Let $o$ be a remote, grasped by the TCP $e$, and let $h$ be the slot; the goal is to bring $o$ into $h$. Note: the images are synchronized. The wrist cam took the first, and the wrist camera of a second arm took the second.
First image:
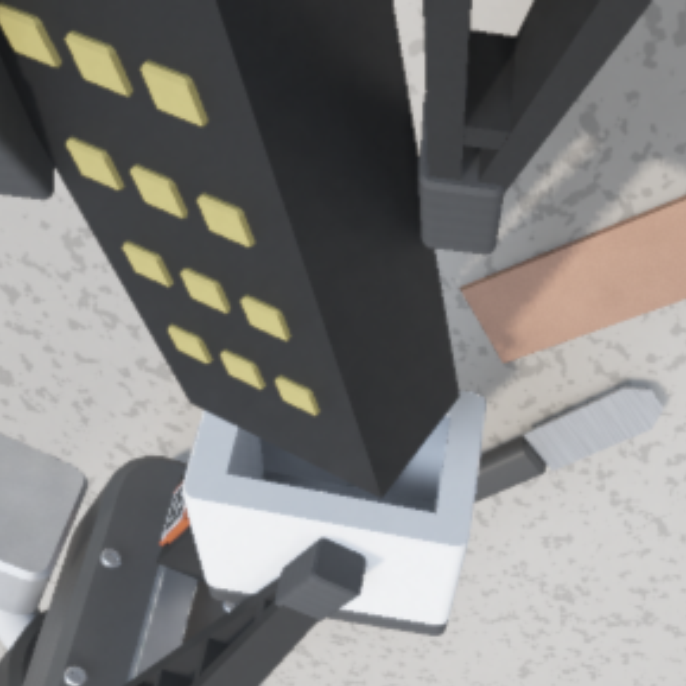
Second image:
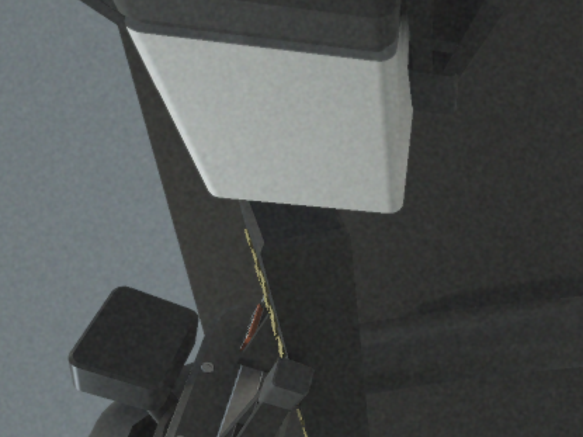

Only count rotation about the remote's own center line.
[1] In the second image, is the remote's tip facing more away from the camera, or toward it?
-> Toward
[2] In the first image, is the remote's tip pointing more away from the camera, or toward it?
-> Away
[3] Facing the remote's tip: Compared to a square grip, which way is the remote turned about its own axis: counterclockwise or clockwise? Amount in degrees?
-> Counterclockwise, 29°
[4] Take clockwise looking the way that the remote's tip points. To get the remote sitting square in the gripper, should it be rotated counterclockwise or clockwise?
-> Counterclockwise
